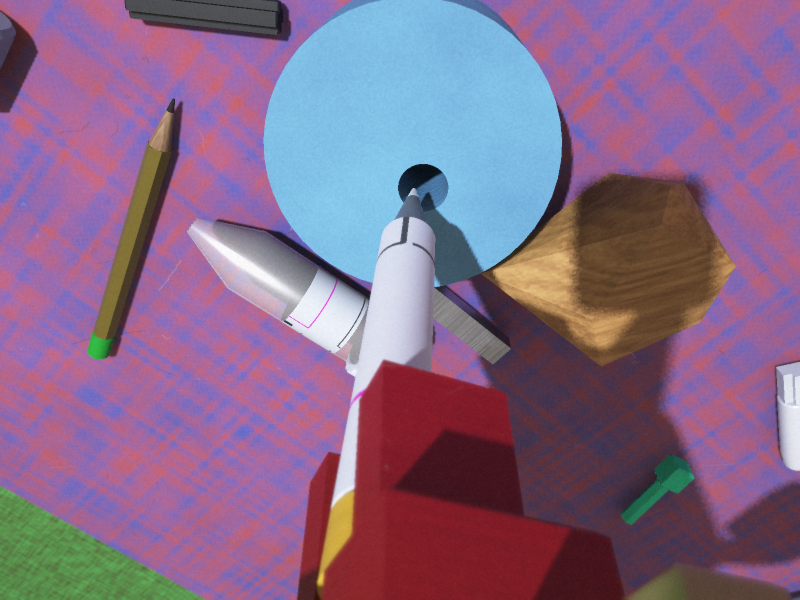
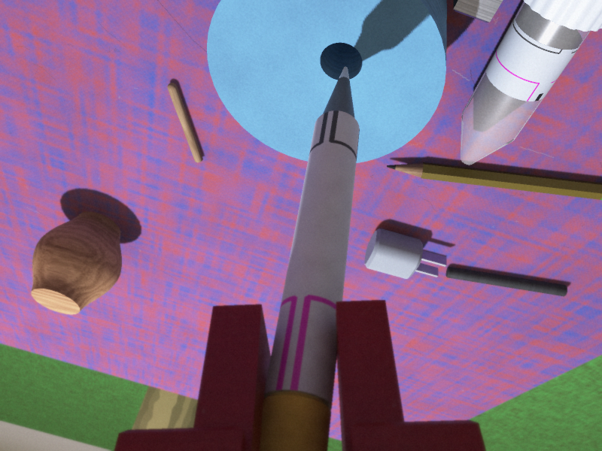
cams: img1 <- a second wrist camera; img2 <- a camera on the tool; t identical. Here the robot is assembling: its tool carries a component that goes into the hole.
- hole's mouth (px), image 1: (423, 188)
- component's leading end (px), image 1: (413, 190)
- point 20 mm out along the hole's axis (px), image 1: (422, 214)
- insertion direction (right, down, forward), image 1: [0.03, -0.49, 0.87]
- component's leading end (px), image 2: (345, 68)
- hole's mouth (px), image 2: (341, 62)
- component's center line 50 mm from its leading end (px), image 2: (331, 167)
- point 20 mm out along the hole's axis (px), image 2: (332, 96)
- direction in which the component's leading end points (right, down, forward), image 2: [0.13, -0.77, 0.63]
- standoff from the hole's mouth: 0 mm
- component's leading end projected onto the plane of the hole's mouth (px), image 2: (345, 68)
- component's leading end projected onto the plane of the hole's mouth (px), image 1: (413, 190)
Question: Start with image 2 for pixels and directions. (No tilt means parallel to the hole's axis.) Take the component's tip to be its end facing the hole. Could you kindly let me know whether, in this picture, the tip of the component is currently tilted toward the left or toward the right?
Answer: The tip is tilted toward the left.
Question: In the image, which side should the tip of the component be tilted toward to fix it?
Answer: Right
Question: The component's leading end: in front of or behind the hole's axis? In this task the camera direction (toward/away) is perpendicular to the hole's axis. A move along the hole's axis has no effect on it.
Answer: behind
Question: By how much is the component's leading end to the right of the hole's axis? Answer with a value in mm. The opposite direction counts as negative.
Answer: 2
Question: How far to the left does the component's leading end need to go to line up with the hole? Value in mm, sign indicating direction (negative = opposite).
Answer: 2
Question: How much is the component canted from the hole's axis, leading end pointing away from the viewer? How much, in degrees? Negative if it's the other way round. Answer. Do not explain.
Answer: 1
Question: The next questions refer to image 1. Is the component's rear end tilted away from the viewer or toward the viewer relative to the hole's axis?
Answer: away
